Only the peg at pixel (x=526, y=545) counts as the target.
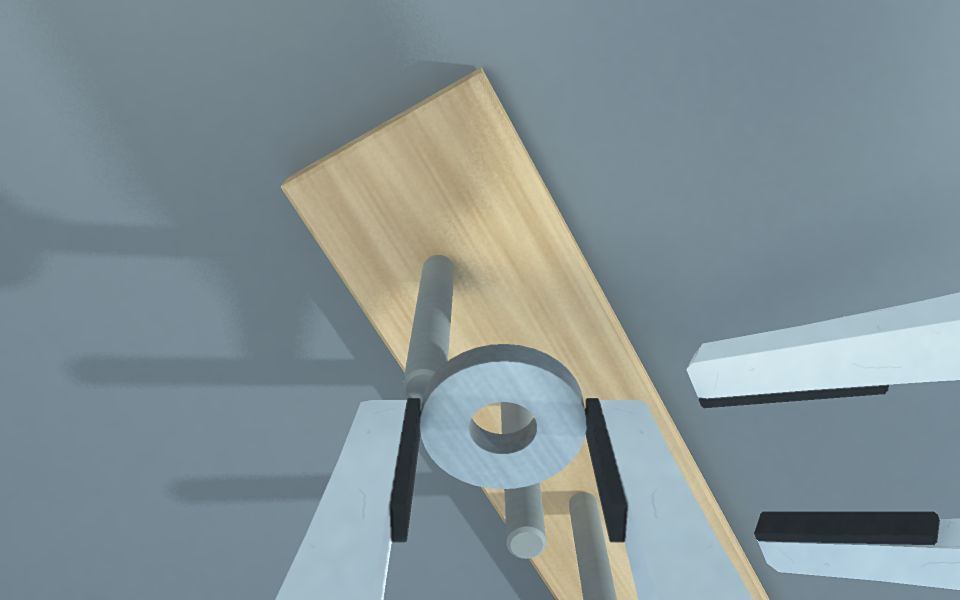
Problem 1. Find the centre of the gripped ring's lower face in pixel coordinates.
[502, 408]
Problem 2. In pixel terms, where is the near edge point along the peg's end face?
[525, 532]
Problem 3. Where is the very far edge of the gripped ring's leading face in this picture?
[507, 468]
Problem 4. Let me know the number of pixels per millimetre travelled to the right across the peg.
6.2
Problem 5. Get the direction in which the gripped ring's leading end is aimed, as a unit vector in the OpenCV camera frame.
[0.01, -0.53, 0.85]
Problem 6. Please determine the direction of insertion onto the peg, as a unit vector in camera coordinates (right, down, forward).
[0.00, -0.40, 0.92]
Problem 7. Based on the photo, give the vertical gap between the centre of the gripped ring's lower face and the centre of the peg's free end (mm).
5.7 mm
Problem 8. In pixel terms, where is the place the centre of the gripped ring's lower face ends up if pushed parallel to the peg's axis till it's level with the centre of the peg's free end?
[501, 389]
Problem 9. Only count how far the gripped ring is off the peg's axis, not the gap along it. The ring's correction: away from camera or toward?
Away from the camera.
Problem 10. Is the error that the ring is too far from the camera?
No
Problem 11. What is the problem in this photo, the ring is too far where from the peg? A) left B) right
A
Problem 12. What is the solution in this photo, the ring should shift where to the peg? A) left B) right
B
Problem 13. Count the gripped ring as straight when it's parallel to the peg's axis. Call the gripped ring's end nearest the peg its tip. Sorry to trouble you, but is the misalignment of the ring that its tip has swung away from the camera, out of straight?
No
